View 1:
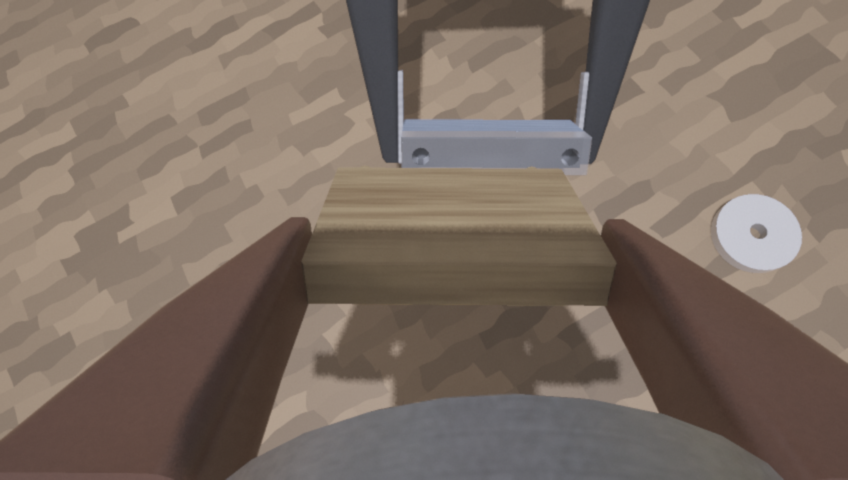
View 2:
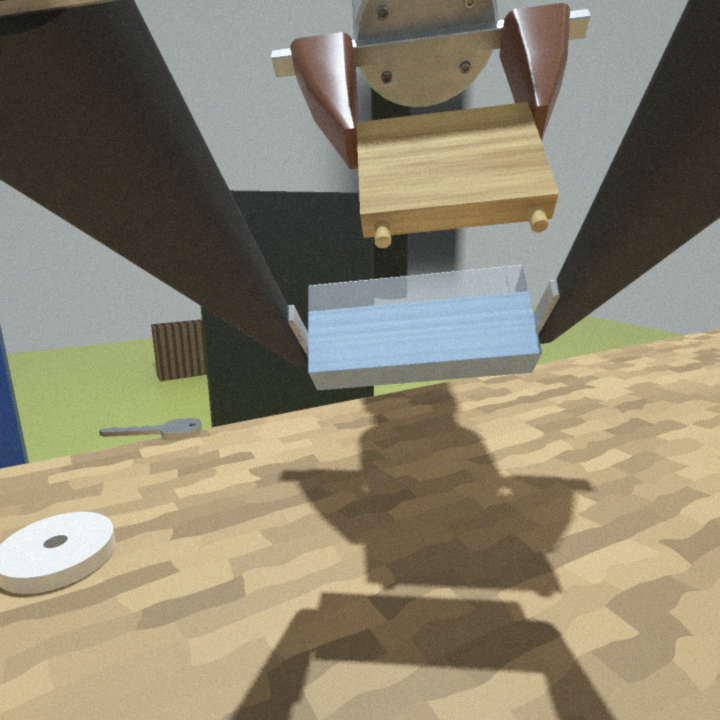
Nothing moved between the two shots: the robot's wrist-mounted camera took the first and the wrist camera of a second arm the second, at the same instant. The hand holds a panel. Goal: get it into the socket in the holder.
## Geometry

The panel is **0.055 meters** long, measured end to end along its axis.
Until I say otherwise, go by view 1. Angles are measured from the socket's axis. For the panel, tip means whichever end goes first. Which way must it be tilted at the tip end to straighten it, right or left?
left
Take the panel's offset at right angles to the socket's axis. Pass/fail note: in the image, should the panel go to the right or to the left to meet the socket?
To the right
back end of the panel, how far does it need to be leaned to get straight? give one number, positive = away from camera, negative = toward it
-5.4°
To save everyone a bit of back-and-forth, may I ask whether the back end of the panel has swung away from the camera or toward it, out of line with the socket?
Away
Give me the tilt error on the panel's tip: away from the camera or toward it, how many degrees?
Toward the camera, 5.4°
